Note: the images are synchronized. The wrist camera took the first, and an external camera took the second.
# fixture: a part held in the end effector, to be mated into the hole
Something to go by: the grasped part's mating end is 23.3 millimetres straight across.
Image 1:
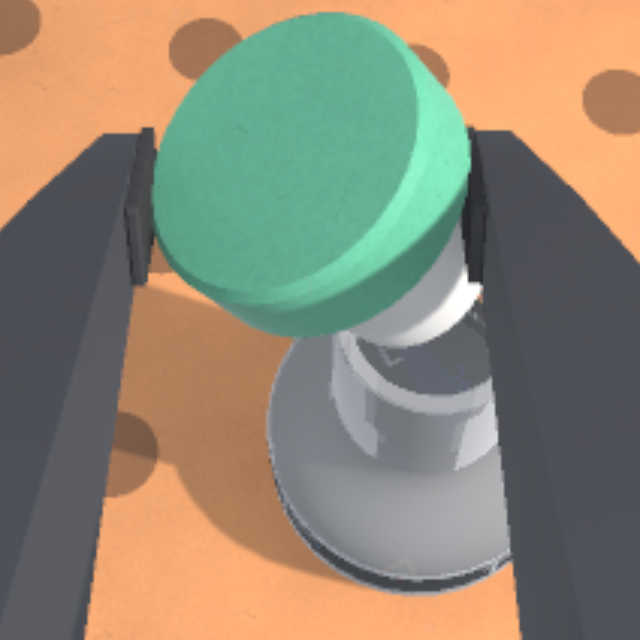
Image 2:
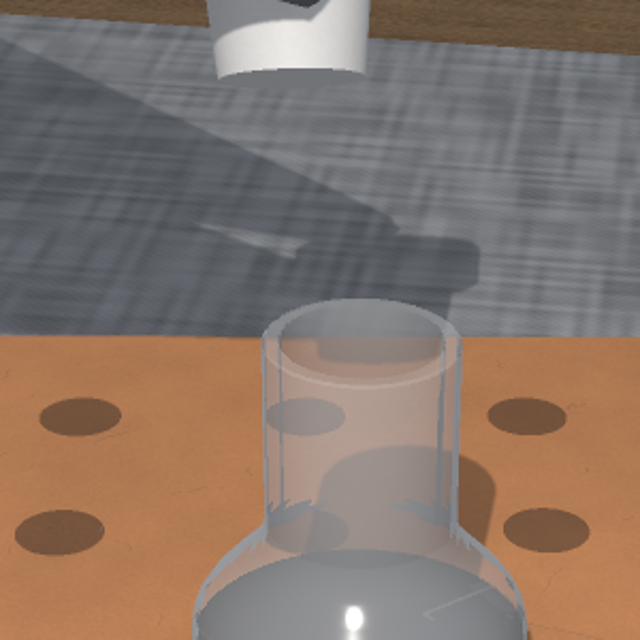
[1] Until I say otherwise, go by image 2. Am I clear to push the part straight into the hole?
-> No. Swing the part's upper end 2 deg to the right and 28 deg nearer to the camera, pivoting on its bottom. Move the part 9.7 mm to the right and 4.1 mm nearer to the camera. Then push it straight in.
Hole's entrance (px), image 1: [435, 313]
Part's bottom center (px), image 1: [409, 263]
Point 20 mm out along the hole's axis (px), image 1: [444, 255]
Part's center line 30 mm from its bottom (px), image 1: [280, 147]
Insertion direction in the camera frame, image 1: [-0.01, 0.48, 0.88]
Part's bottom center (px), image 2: [292, 78]
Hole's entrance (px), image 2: [362, 340]
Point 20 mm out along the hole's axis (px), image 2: [362, 211]
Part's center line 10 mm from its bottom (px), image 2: [288, 5]
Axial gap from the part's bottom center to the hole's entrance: 37.9 mm
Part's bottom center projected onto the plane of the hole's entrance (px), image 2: [294, 327]
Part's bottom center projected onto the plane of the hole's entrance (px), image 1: [398, 374]

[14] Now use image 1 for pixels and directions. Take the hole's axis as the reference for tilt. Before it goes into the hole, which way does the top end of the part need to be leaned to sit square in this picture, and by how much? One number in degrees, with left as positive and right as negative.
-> -28°

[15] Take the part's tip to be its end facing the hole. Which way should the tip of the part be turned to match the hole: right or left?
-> Left
